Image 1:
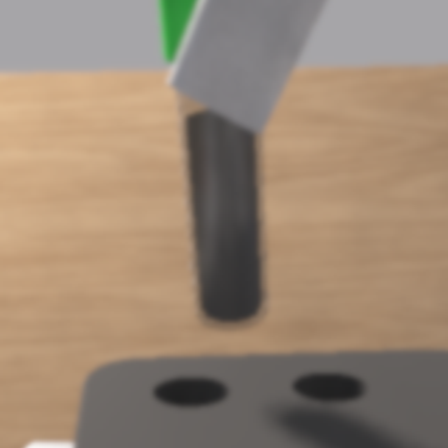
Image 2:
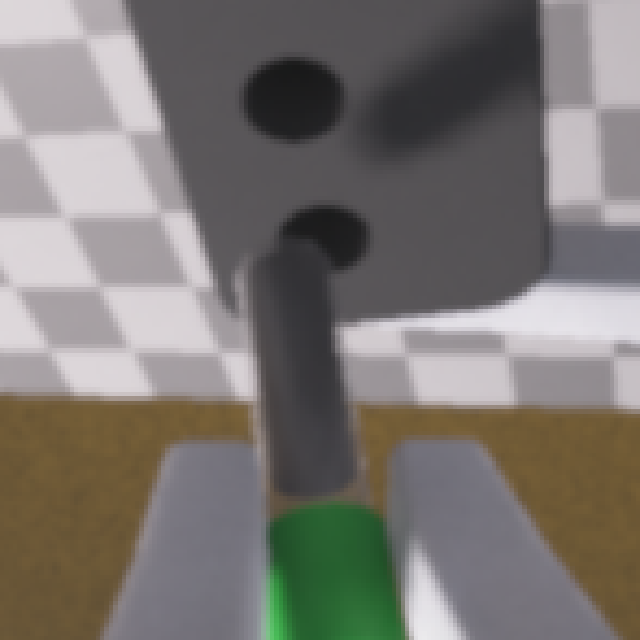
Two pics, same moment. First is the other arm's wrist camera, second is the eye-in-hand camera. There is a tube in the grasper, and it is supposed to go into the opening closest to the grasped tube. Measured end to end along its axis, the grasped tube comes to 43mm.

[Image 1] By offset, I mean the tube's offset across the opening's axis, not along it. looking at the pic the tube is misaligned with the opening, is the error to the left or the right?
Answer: to the right
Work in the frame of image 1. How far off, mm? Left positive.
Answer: -5.2 mm
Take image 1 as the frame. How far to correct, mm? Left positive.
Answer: 5.2 mm
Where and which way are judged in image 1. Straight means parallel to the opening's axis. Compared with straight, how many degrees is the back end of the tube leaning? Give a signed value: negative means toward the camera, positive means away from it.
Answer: -7°
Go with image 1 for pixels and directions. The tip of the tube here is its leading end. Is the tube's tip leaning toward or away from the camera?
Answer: It's leaning away from the camera.
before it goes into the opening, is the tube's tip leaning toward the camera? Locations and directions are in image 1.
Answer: no
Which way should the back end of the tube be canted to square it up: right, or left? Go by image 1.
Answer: It should be canted right.
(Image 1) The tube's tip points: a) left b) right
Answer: b
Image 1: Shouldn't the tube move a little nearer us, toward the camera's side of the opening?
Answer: Yes
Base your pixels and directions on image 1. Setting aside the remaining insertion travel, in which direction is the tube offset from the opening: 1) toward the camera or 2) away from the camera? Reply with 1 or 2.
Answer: 2
